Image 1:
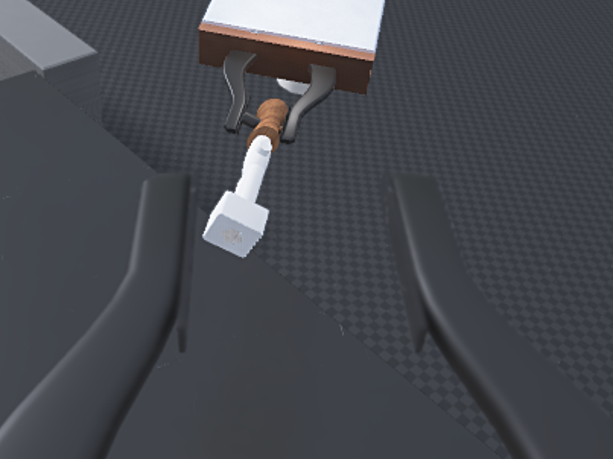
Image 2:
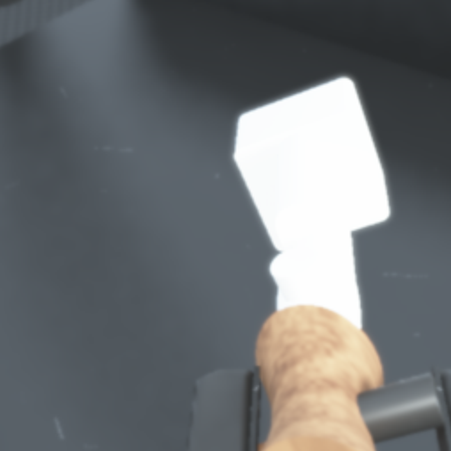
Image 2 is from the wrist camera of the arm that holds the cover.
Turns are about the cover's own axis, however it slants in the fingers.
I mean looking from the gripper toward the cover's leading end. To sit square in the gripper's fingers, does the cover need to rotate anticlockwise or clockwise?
Clockwise
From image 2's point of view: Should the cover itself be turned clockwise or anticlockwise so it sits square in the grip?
Clockwise
